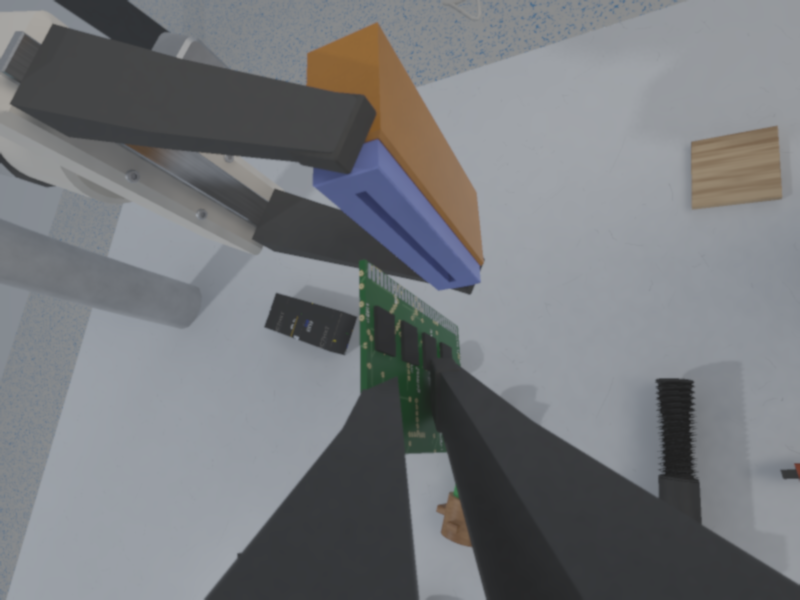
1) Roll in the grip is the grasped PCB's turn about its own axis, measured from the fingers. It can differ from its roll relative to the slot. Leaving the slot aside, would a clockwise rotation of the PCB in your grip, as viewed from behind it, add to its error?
No
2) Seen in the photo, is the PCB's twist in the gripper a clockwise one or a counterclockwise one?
It's a counterclockwise twist.
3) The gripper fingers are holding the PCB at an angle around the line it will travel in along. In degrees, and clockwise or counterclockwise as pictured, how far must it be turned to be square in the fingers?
25.4 degrees, clockwise
